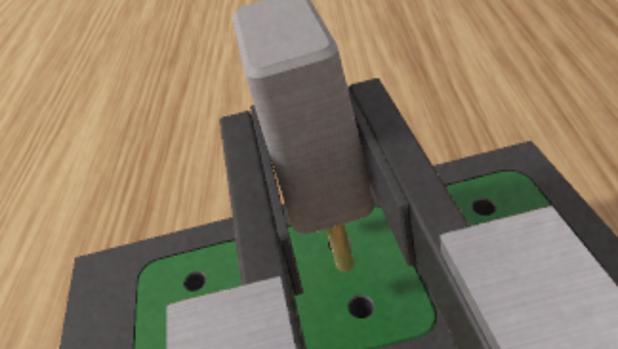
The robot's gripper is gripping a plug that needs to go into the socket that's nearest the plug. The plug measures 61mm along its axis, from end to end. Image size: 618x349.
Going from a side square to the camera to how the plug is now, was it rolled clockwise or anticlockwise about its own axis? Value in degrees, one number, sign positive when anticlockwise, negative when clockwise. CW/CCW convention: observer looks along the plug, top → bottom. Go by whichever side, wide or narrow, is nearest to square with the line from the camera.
+3
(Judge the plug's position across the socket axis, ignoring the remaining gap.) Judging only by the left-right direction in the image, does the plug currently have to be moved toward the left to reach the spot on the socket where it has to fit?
No
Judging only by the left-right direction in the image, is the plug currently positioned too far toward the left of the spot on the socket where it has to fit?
Yes
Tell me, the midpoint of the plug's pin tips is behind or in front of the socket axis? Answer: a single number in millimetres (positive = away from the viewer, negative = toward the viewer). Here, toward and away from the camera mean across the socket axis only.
+4
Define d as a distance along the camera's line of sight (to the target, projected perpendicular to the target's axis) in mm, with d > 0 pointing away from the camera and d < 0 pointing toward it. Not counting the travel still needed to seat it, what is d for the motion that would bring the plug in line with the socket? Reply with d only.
-4
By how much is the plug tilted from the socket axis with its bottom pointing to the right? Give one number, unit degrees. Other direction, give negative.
+3
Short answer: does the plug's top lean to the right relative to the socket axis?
no
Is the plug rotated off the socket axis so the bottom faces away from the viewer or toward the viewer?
toward
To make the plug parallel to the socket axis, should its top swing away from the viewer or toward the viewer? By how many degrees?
3° toward
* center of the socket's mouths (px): (349, 273)
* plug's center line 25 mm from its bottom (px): (314, 158)
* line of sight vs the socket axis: 39°
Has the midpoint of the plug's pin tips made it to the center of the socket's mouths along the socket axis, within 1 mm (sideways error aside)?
no
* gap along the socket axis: 9 mm
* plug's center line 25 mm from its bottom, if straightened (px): (320, 161)
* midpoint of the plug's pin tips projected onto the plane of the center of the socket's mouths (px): (341, 260)
